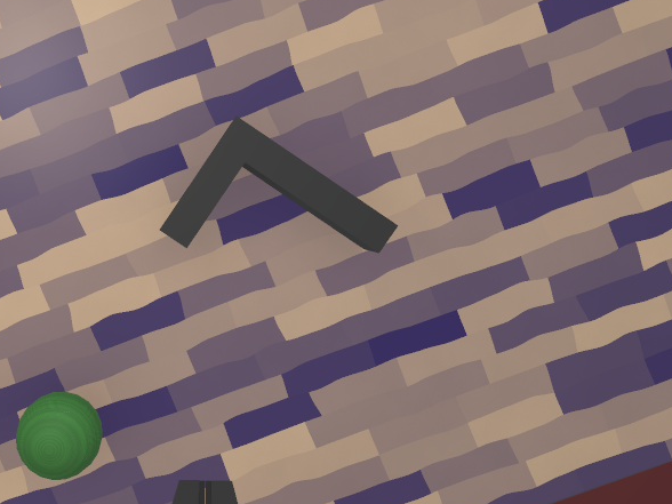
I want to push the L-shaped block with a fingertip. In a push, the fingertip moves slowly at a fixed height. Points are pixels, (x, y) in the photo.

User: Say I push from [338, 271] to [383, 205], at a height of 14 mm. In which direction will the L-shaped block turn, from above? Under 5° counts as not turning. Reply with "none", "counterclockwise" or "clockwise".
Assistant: counterclockwise
